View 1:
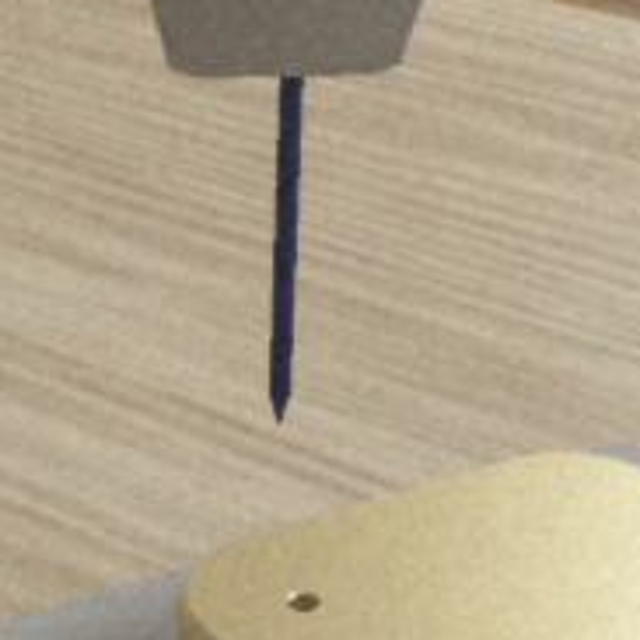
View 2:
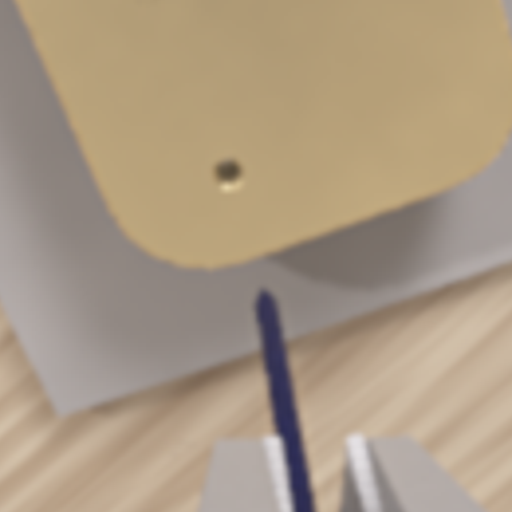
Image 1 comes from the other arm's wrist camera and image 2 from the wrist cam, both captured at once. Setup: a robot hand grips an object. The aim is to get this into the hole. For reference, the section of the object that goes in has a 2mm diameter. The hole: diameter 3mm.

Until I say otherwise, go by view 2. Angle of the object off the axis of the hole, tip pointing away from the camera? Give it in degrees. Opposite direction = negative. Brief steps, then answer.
If it were straight, the object would be seen about 28° from end-on
It's seen about 27° from end-on
Its rear end leans 28 - 27 = 1° nearer to the camera, so its tip points further from the camera
So: +1
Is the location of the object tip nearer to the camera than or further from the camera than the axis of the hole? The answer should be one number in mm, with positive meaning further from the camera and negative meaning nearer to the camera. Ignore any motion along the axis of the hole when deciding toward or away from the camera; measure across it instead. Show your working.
View 2: tip at (263, 289), hole at (228, 174)
View 1: tip at (278, 423), hole at (303, 601)
Let g be the gap along the axis, d the offset away from view 2's camera, and s the offset to the right in view 2
s ≈ 1.3 mm
In view 2 it looks 10.6 mm out along the axis: 0.38 g + 0.92 d - 0.01 s = 10.6
In view 1 it looks 15.5 mm out along the axis: 0.83 g - 0.19 d - 0.52 s = 15.5
Solving: g = 20.2 mm, d = 3.2 mm
So: +3.2
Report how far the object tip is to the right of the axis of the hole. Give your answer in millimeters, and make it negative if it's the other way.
+1.3
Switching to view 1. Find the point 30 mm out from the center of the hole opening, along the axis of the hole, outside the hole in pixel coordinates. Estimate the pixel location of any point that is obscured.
(309, 312)
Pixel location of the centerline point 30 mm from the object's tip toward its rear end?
(290, 107)
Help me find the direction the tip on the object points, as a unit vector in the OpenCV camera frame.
[-0.04, 0.92, 0.39]
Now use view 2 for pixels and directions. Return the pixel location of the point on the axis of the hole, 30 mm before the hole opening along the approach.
(252, 315)
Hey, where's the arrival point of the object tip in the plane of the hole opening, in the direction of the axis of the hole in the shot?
(245, 199)
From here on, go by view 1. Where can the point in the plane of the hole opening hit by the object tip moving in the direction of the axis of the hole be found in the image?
(275, 615)
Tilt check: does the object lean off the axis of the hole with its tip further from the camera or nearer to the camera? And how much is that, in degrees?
Nearer, 1°
